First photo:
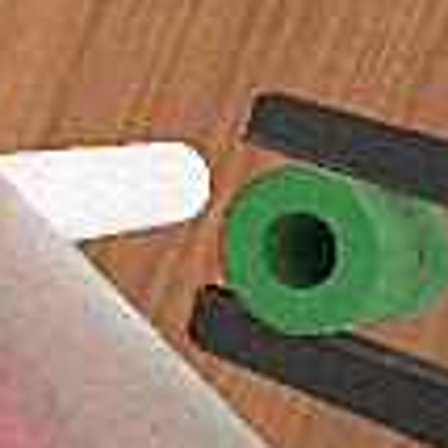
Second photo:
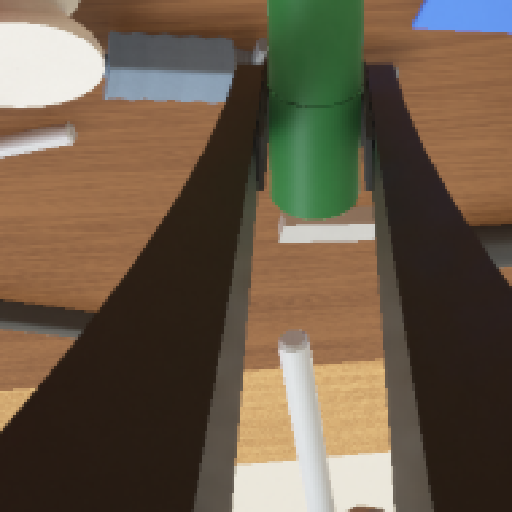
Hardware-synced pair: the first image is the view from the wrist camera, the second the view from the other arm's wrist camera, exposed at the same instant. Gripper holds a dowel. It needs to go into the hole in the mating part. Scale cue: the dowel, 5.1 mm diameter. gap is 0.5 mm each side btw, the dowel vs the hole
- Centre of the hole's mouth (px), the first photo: [299, 249]
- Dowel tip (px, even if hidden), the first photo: [175, 181]
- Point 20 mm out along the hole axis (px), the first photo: [237, 248]
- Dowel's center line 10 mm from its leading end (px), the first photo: [114, 189]
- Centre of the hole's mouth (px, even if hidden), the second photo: [314, 194]
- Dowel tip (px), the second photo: [292, 338]
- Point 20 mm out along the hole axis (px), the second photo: [314, 300]
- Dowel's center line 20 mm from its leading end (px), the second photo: [306, 421]
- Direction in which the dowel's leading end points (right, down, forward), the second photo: [-0.09, -0.84, -0.54]
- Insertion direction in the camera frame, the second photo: [0.02, -0.88, -0.48]
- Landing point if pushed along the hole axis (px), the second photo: [291, 184]
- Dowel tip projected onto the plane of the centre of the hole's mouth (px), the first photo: [279, 196]
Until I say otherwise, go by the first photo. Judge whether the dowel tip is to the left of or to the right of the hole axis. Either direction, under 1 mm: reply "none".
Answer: Left
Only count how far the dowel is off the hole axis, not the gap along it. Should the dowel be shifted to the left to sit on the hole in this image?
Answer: No
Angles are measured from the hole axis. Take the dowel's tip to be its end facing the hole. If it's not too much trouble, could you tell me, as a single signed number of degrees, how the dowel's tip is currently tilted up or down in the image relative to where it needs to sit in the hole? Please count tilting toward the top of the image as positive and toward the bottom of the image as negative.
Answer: +5°
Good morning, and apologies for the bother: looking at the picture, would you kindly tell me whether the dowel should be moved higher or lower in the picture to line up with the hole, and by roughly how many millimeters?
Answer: Lower, by 4.2 mm
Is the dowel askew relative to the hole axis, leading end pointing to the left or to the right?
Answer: Right
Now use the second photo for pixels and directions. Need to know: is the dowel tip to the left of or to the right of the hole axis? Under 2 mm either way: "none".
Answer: Left
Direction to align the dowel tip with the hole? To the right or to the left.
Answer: Right
